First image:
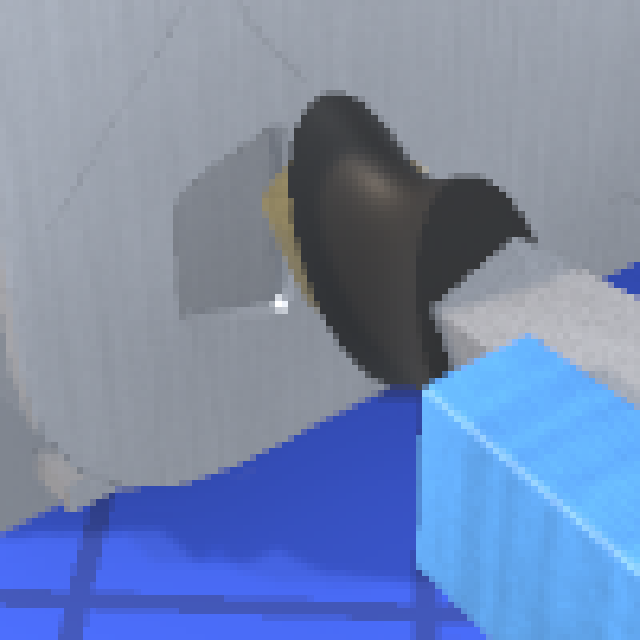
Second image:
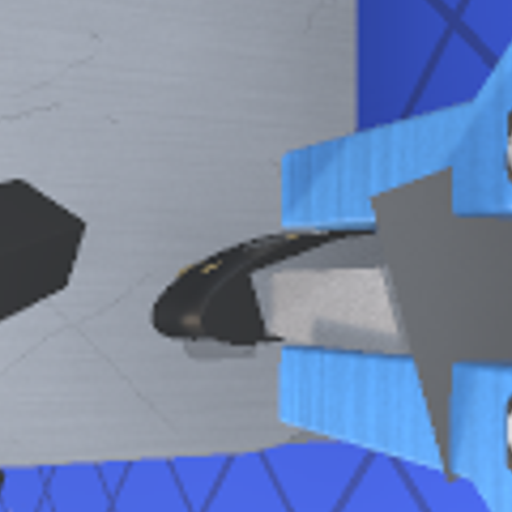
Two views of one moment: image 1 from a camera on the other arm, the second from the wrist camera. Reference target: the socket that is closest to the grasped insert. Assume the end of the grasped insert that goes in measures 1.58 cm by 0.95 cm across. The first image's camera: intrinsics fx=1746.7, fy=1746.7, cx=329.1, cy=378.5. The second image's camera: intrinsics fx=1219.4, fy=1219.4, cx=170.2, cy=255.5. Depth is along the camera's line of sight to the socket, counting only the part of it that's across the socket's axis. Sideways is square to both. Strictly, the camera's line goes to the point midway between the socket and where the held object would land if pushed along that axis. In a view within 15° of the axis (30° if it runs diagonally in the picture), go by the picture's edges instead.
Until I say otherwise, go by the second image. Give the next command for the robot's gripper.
Twist the grasped insert 19° clockwise, as seen from its back end. Move the grasped insert 0.5 cm down in the image and 0.2 cm away from the camera. Then push it straight in.
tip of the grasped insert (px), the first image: (309,207)
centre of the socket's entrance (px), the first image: (236,239)
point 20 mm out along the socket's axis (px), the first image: (399,361)
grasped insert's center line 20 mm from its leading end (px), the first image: (480,327)
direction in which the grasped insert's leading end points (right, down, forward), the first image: [-0.62, -0.49, 0.62]
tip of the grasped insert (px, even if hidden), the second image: (220,284)
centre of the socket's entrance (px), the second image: (224,319)
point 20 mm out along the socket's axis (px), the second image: (300,324)
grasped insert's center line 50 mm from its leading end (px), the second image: (451,286)
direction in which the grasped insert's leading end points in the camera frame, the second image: [-0.46, 0.02, 0.89]
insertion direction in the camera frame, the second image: [-0.46, 0.02, 0.89]
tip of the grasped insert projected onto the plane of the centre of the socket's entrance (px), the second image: (211,284)
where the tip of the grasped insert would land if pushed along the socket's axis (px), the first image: (287,192)
